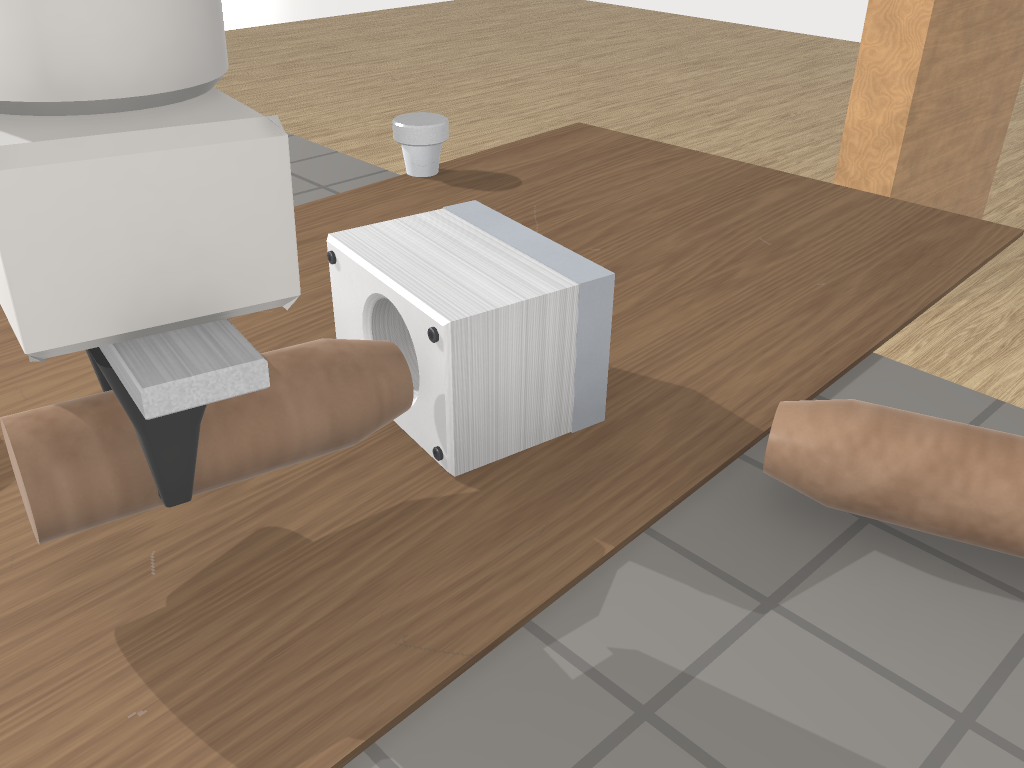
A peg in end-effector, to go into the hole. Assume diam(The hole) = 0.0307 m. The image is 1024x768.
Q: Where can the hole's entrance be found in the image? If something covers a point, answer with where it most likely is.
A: (389, 351)
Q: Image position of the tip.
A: (395, 376)
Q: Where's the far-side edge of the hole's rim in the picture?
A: (371, 357)
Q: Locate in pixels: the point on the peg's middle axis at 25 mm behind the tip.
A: (309, 400)
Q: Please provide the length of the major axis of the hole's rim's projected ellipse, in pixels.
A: 106
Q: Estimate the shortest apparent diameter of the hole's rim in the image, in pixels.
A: 41
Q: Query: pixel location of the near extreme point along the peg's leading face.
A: (410, 372)
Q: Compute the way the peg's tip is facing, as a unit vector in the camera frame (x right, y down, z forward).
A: [0.83, -0.25, 0.50]
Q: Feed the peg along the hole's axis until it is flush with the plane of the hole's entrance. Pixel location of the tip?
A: (418, 369)
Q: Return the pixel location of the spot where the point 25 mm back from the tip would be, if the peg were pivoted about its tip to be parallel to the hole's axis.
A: (310, 403)
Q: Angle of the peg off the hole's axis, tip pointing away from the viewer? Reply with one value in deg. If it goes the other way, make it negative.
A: 1
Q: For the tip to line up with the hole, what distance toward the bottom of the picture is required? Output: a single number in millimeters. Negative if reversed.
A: -7
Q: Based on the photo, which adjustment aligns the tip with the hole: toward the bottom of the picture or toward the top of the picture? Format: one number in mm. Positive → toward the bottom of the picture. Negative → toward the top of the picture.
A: -7
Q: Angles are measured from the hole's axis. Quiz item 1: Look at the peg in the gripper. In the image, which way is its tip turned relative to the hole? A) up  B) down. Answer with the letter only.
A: B
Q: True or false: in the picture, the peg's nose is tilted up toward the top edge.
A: False
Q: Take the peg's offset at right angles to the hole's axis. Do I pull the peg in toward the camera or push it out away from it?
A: Push it out away from the camera, 16 mm.
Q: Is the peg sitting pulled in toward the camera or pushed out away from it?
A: Pulled in toward the camera, 16 mm.
